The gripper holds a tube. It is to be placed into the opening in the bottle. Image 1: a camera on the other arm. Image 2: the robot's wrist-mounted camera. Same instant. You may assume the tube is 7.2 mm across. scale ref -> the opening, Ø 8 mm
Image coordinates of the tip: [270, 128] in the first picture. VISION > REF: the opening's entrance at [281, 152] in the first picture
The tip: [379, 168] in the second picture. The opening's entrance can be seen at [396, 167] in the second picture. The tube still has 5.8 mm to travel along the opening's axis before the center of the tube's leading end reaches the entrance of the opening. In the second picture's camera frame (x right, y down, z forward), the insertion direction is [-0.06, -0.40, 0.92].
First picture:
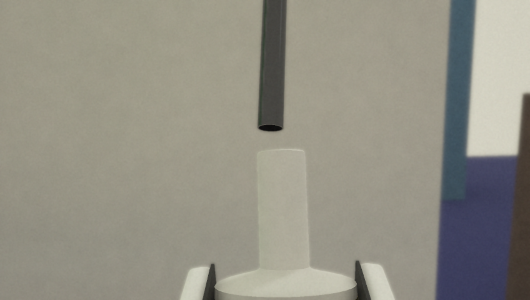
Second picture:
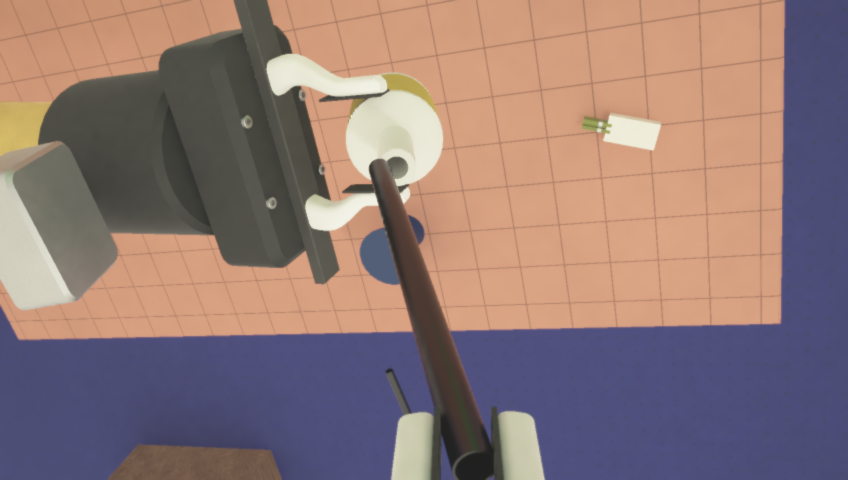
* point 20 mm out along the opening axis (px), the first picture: [278, 82]
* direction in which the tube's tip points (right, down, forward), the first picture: [-0.04, 0.97, -0.24]
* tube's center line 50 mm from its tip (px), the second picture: [399, 232]
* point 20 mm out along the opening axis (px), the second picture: [397, 187]
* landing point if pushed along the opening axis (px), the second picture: [379, 163]
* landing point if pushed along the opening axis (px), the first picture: [270, 149]
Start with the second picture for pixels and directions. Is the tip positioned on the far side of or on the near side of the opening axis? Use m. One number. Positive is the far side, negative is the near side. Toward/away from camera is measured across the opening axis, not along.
-0.0016
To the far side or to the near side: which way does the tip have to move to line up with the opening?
far side
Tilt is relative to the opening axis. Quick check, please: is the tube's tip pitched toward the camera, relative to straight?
Yes
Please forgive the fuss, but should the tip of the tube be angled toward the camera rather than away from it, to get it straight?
No
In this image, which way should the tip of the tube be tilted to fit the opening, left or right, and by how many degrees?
Right, 6 degrees
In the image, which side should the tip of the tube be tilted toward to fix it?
Right
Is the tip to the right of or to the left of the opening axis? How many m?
left, 0.0058 m
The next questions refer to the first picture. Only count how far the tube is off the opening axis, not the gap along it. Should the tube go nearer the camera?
No
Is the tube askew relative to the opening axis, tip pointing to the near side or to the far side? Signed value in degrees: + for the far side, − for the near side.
-6
